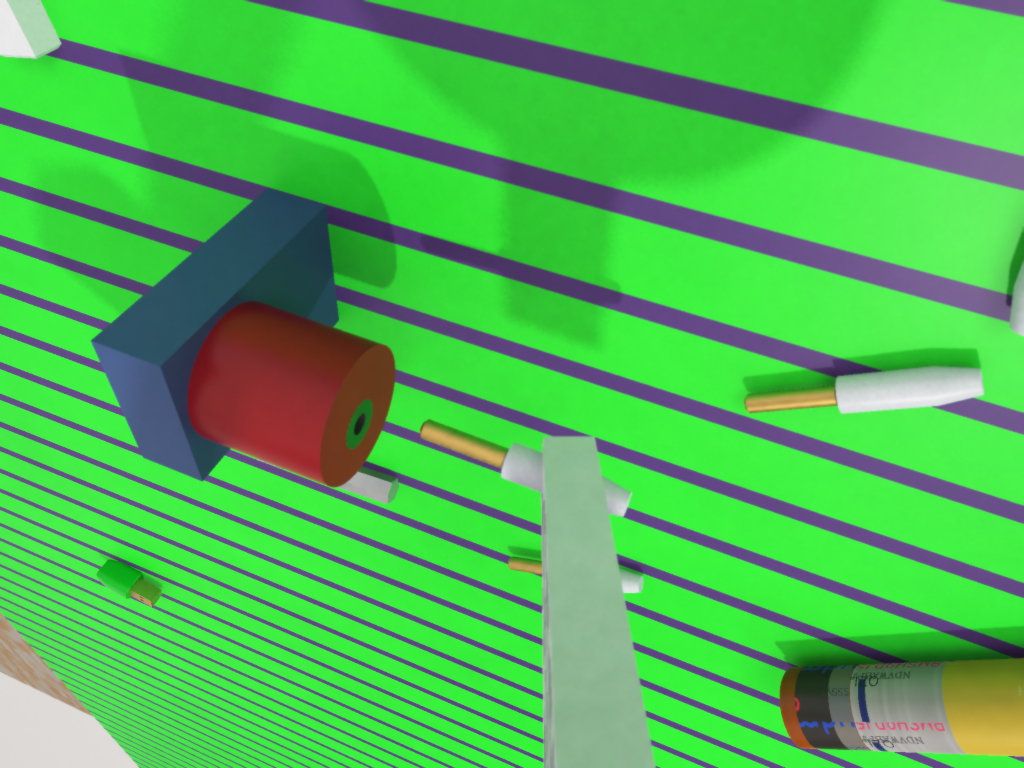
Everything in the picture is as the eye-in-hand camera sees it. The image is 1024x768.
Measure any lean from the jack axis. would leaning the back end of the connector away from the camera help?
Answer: yes

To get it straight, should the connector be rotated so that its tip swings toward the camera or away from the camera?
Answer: Toward the camera

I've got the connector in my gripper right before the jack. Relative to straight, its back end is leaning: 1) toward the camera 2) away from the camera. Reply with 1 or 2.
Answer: 1

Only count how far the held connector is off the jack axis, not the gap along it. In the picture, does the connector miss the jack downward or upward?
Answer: It misses upward in the picture.

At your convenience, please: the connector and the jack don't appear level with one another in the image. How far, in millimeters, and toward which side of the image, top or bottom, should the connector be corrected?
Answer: Toward the bottom, 3.5 mm

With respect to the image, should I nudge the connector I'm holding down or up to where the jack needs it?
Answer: down

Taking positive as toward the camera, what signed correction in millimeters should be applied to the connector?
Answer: -0.9 mm
